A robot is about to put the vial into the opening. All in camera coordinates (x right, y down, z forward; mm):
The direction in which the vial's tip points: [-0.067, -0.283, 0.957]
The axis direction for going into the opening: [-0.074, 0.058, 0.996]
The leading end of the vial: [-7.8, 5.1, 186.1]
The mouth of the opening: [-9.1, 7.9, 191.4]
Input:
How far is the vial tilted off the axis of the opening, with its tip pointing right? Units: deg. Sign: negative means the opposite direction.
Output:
+0.2
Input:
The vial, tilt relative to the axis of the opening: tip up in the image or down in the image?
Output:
Up
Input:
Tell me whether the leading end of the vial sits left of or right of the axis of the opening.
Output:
Right
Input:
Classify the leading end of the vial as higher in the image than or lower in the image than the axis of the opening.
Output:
Higher
